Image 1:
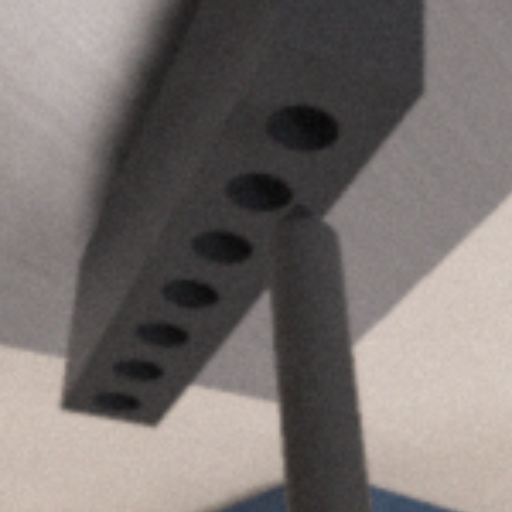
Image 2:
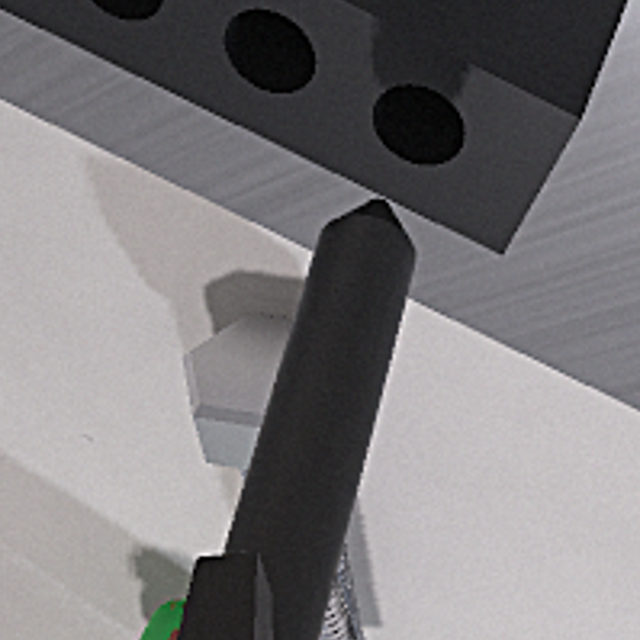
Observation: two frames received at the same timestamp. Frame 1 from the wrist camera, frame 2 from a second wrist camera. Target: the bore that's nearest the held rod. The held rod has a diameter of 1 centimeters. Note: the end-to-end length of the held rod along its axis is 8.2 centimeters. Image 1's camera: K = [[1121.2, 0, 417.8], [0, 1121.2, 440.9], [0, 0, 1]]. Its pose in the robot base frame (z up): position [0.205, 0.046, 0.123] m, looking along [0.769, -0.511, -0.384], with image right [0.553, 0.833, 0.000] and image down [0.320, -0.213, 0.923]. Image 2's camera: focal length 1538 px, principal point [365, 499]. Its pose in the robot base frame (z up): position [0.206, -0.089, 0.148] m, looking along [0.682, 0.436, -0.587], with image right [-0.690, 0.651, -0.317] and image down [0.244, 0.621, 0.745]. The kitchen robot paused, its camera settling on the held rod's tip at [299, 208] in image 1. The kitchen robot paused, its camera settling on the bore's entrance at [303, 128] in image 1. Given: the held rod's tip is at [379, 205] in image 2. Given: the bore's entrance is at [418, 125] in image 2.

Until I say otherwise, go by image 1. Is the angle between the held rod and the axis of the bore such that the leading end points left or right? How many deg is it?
Left, 7 deg

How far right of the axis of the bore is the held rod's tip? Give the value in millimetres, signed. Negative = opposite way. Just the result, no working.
0.0

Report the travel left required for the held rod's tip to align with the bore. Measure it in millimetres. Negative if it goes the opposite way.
0.0

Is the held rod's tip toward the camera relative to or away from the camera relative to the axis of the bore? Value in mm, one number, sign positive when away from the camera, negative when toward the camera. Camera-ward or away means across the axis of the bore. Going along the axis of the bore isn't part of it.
0.0

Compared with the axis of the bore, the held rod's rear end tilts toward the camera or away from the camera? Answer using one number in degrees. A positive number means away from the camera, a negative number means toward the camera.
-6

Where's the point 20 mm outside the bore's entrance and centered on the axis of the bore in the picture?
[297, 250]

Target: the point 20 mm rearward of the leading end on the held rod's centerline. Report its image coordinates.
[311, 330]

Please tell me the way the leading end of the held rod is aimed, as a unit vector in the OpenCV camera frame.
[-0.13, -0.88, 0.46]

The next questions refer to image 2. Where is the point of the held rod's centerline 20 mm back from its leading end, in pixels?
[336, 360]

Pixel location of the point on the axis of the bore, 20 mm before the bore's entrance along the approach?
[358, 248]

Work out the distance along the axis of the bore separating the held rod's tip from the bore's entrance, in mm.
13.3 mm

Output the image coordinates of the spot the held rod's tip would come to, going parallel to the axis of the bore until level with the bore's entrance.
[418, 125]

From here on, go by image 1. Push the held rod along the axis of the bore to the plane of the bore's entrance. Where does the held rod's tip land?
[303, 128]

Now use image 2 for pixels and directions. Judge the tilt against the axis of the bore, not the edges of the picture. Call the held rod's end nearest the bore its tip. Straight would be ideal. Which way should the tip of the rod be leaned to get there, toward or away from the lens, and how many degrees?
Away from the lens, 4°

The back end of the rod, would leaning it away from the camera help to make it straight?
No

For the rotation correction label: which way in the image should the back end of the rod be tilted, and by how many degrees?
Left, 8°

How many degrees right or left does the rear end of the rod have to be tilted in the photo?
8° left.
